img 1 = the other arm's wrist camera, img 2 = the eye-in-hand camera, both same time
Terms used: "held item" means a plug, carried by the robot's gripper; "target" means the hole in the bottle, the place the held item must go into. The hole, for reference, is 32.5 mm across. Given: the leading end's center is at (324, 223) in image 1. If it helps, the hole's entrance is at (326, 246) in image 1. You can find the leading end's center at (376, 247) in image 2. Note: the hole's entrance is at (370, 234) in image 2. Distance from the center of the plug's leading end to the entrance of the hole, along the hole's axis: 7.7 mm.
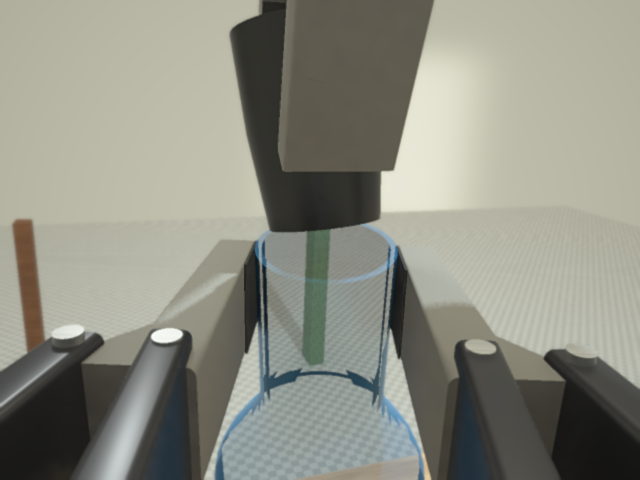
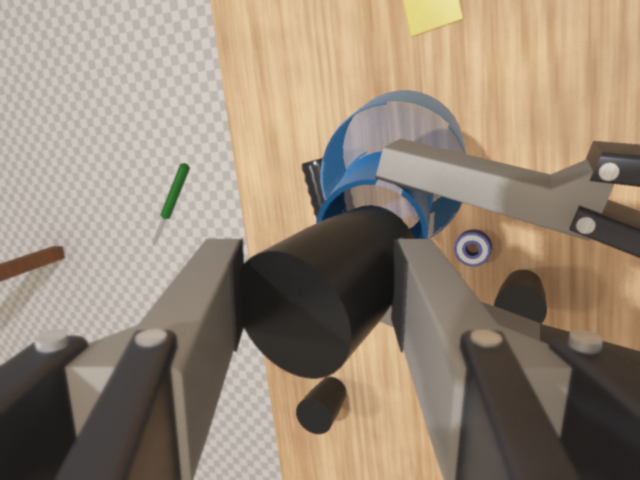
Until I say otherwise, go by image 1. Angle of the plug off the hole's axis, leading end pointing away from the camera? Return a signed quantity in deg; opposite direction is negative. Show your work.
If it were straight, the plug would be seen about 65° from end-on
It's seen about 84° from end-on
Its rear end leans 84 - 65 = 19° away from the camera, so its leading end points towards the camera
Answer: -19
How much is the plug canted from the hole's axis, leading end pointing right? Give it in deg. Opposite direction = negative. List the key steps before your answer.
Leading end at (324, 223)
10 mm back along its center line: (320, 182)
If it were straight, that would be at (326, 184)
The difference has a component of 5.9 px left
At about 4.25 px/mm, that's 5.9 / 4.25 = 1.4 mm
Its rear end leans asin(1.4 / 10) = 8° that way, so its leading end points right
Answer: 8
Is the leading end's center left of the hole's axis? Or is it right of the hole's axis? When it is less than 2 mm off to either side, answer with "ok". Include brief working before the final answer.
Leading end at (324, 223), hole at (326, 246)
Gap along the axis ≈ 7.7 mm
Pushed straight in, it lands at (324, 251)
Its miss has a component of 1.9 px left
Scale that way ≈ 4.0 px/mm
Offset = 1.9 / 4.0 = 0.5 mm
Answer: ok
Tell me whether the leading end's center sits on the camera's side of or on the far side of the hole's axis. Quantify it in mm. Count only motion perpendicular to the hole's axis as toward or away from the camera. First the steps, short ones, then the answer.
Image 1: leading end at (324, 223), hole at (326, 246)
Image 2: leading end at (376, 247), hole at (370, 234)
Let g be the gap along the axis, d the offset away from image 1's camera, and s the offset to the right in image 1
s ≈ -0.5 mm
In image 1 it looks 5.5 mm out along the axis: 0.89 g + 0.46 d = 5.5
In image 2 it looks 3.0 mm across the axis (right is positive): -0.99 d - 0.1 s = 3.0
Solving: g = 7.7 mm, d = -3.0 mm
Answer: camera's side, 3.0 mm
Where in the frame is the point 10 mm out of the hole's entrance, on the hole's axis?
(327, 210)
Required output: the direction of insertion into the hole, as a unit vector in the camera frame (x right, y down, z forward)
[-0.02, 0.89, 0.45]
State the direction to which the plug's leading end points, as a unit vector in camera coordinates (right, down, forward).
[0.11, 0.99, 0.13]
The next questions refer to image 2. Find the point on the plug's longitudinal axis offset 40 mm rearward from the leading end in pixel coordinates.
(301, 306)
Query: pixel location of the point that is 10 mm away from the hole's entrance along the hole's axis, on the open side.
(366, 245)
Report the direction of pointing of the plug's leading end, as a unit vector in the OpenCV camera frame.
[0.54, -0.36, 0.76]
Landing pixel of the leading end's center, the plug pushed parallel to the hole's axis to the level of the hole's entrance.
(379, 238)
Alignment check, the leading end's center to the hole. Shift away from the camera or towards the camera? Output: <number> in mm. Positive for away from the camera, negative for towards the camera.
-0.2
